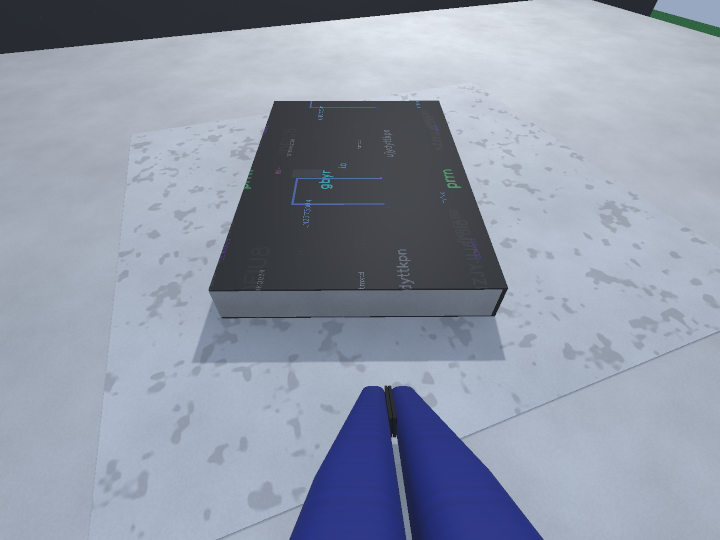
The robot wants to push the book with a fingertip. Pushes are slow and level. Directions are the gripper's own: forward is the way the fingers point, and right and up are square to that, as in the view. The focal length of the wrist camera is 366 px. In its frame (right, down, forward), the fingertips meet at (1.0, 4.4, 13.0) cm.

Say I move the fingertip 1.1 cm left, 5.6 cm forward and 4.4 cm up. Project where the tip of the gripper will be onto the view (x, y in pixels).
(358, 252)

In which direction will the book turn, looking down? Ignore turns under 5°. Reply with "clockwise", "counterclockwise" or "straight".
straight

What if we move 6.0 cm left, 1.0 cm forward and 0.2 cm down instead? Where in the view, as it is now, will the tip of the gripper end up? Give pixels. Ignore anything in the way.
(228, 384)

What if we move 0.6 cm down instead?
(387, 409)

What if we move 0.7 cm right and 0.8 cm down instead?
(405, 414)

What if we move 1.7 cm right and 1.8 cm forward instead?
(426, 371)
